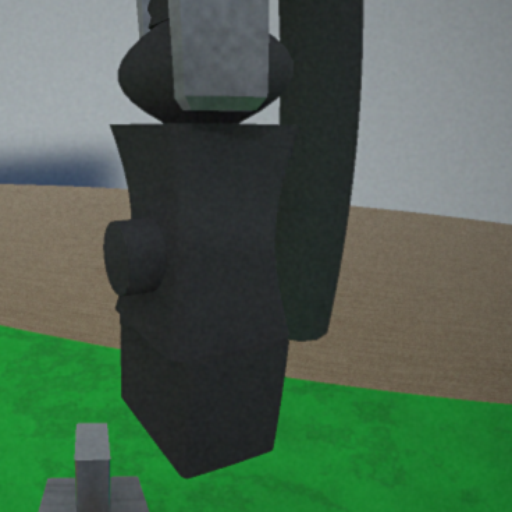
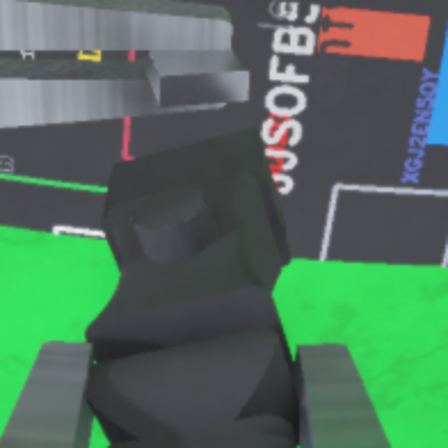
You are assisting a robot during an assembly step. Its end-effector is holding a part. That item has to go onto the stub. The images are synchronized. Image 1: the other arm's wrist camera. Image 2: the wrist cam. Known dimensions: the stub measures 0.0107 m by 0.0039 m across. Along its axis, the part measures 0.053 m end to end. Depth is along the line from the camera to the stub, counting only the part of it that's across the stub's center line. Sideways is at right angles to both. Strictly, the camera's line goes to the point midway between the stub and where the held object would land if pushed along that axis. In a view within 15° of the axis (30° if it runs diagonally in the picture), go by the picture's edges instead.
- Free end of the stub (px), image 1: [92, 440]
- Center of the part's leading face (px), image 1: [191, 423]
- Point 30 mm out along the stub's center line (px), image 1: [86, 181]
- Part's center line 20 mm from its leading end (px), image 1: [199, 256]
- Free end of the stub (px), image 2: [204, 88]
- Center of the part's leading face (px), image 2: [197, 185]
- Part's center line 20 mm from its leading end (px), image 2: [196, 279]
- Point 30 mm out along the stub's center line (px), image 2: [280, 220]
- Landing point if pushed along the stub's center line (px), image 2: [193, 177]
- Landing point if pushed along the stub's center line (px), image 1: [191, 440]
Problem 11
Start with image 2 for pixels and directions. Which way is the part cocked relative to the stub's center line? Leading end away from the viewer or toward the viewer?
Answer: Away
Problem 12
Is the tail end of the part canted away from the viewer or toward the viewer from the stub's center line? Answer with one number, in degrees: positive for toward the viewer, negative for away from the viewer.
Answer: 6
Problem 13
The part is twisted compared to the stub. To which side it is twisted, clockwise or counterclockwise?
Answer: Counterclockwise
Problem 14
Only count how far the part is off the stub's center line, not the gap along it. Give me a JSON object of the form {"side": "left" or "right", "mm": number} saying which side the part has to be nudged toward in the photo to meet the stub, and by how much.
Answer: {"side": "right", "mm": 5.9}
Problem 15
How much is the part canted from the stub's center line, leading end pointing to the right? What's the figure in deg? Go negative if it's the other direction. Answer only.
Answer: 10
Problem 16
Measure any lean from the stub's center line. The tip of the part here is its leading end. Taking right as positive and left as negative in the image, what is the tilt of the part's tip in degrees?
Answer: 10°
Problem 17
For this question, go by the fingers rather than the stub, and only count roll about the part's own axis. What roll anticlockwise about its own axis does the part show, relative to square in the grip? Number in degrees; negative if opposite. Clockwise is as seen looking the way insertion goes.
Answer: 17
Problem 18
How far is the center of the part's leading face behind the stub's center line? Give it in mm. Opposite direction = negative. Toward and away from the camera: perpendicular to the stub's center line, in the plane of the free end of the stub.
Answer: 10.1
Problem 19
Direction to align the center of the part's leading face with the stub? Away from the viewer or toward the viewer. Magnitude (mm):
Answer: 10.1 mm toward
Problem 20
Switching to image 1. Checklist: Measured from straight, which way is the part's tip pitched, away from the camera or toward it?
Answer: The tip is pitched 12° away from the camera.
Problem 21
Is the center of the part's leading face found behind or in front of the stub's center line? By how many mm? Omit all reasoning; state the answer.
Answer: 0.0 mm
